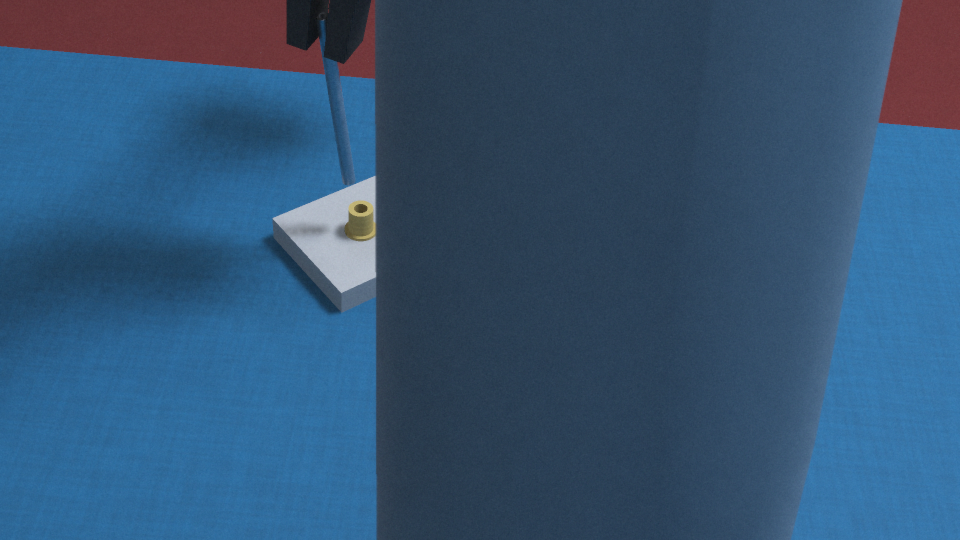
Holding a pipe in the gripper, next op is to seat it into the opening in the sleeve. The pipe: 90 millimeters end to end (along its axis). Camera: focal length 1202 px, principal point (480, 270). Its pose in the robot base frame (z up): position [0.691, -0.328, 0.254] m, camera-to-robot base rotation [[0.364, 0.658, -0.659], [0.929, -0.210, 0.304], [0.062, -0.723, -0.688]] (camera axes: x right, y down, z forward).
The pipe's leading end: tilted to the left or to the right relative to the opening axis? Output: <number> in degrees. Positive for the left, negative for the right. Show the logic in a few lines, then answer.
Leading end at (348, 181)
50 mm back along its center line: (335, 93)
If it were straight, that would be at (347, 94)
The difference has a component of 12.2 px to the left
At about 2.25 px/mm, that's 12.2 / 2.25 = 5.4 mm
Its top leans asin(5.4 / 50) = 6° that way, so its leading end points to the right
So: -6
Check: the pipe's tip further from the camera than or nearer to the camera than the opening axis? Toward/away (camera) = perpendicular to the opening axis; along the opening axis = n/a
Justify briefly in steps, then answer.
Leading end at (348, 181), opening at (360, 208)
Gap along the axis ≈ 15.1 mm
Pushed straight in, it lands at (349, 205)
Its miss has a component of 3.4 px further from the camera
Scale that way ≈ 1.35 px/mm
Offset = 3.4 / 1.35 = 2.5 mm
So: further
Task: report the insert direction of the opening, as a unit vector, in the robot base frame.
[0.00, 0.00, -1.00]
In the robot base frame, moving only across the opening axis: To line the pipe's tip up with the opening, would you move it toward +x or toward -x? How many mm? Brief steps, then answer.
Move to the right ≈ 5.5 mm, along [0.29, 0.96, 0.00]
Move further from the camera ≈ -2.5 mm, along [-0.96, 0.29, 0.00]
x: 5.5 × 0.29 + -2.5 × -0.96 = 4.0 mm
So: 4.0 mm +x
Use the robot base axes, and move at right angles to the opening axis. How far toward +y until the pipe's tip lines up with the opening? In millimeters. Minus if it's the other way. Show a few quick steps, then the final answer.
Move to the right ≈ 5.5 mm, along [0.29, 0.96, 0.00]
Move further from the camera ≈ -2.5 mm, along [-0.96, 0.29, 0.00]
y: 5.5 × 0.96 + -2.5 × 0.29 = 4.6 mm
So: 4.6
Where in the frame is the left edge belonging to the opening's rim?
(353, 208)
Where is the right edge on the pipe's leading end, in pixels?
(355, 180)
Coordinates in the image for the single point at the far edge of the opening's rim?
(360, 204)
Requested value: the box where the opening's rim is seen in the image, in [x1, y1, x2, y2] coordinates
[353, 204, 367, 212]
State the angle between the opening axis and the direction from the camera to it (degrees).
49
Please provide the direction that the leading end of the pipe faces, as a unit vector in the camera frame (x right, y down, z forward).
[0.05, 0.73, 0.68]
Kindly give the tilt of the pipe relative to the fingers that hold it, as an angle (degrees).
13
